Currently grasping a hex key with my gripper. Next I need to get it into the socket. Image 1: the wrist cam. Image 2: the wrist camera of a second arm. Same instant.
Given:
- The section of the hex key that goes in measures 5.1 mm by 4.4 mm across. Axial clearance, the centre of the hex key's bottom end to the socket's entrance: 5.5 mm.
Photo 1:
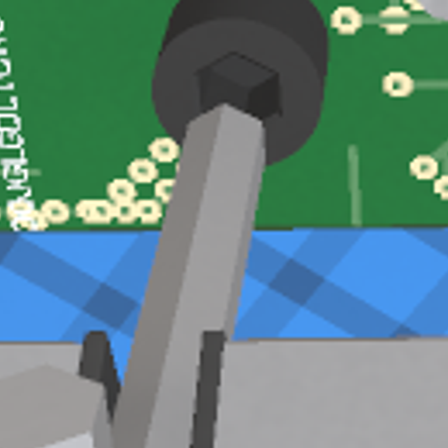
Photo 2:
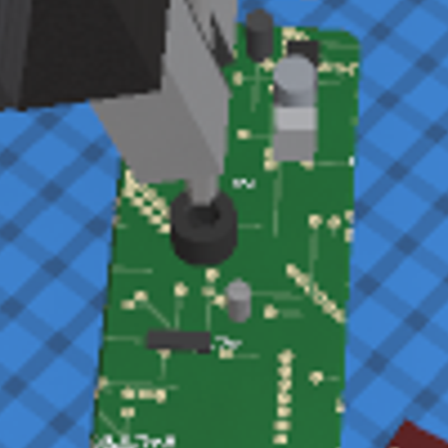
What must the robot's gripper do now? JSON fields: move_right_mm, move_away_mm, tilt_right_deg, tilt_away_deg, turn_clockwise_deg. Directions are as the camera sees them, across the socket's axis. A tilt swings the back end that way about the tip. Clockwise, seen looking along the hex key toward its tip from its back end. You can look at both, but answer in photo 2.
{"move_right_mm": 0.0, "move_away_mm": 0.0, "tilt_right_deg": 0, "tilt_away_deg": 0, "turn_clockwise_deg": 0}
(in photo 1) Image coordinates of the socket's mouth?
(237, 95)
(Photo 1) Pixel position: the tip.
(227, 138)
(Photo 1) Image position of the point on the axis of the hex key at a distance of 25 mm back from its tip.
(173, 387)
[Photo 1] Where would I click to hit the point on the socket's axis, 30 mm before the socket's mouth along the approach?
(175, 383)
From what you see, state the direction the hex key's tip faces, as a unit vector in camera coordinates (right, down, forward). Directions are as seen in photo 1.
[-0.01, -0.54, 0.84]
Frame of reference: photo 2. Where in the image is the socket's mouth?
(202, 213)
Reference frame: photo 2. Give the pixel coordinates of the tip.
(201, 192)
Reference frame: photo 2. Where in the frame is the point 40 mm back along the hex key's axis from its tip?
(192, 15)
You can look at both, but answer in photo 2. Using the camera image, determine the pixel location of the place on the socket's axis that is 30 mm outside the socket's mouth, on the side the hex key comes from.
(195, 90)
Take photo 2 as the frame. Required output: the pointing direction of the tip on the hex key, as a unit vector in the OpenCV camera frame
[-0.03, 0.35, 0.94]
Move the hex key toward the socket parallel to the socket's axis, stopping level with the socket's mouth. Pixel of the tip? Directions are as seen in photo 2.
(202, 213)
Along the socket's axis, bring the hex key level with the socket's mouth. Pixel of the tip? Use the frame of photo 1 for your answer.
(237, 95)
